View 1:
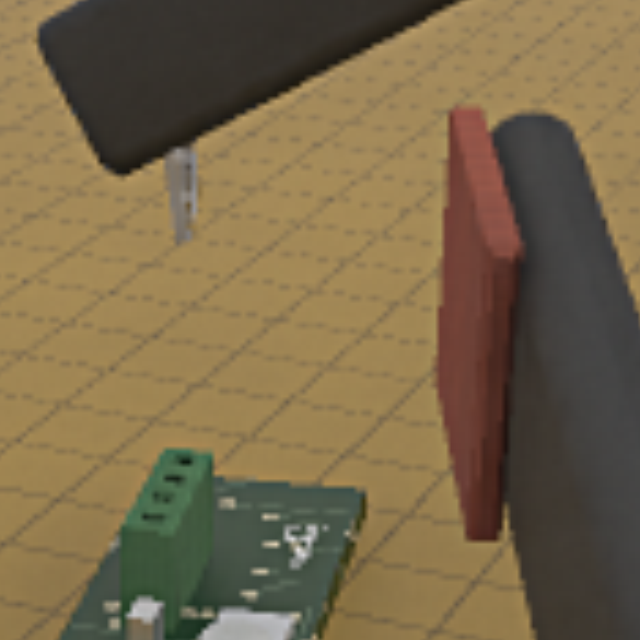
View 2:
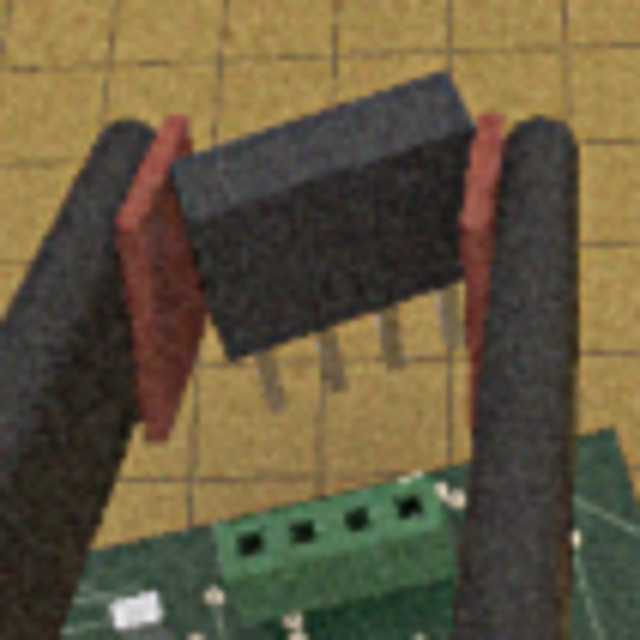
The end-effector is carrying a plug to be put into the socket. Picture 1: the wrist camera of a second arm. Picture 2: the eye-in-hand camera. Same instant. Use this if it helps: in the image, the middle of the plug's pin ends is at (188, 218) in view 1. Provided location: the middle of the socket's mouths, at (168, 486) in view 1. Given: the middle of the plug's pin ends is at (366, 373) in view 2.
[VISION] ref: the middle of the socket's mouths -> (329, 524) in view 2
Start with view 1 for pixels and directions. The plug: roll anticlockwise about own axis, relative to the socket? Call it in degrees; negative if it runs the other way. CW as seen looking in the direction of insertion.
8
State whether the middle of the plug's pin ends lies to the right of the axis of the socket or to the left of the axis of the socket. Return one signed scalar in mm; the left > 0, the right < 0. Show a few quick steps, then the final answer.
Leading end at (188, 218), socket at (168, 486)
Gap along the axis ≈ 28.6 mm
Pushed straight in, it lands at (190, 464)
Its miss has a component of 22.3 px to the right
Scale that way ≈ 9.16 px/mm
Offset = 22.3 / 9.16 = 2.4 mm
So: -2.4
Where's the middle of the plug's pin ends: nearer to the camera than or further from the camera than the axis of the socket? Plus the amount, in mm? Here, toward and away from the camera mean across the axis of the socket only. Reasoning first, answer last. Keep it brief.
View 1: leading end at (188, 218), socket at (168, 486)
View 2: leading end at (366, 373), socket at (329, 524)
Let g be the gap along the axis, d the offset away from view 1's camera, and s the offset to the right in view 1
s ≈ 2.4 mm
In view 1 it looks 28.4 mm out along the axis: 0.91 g + 0.41 d = 28.4
In view 2 it looks 6.2 mm across the axis (right is positive): 0.99 d + 0.17 s = 6.2
Solving: g = 28.6 mm, d = 5.9 mm
So: Further, 5.9 mm
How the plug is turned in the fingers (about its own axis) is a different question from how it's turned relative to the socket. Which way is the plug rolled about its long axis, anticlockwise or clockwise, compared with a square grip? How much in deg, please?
Anticlockwise, 23°
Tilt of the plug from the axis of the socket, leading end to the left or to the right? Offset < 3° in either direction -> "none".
Right
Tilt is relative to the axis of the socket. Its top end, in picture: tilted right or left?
left
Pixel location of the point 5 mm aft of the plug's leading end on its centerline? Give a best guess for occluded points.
(182, 173)
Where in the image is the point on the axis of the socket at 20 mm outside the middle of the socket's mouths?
(166, 313)
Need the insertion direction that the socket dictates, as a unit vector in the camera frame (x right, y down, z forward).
[0.01, 0.94, 0.35]
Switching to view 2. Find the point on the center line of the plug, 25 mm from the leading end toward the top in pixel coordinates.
(324, 170)
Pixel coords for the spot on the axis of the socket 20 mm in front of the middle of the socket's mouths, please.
(301, 427)
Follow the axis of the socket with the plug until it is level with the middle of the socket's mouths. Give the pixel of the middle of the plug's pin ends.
(397, 519)
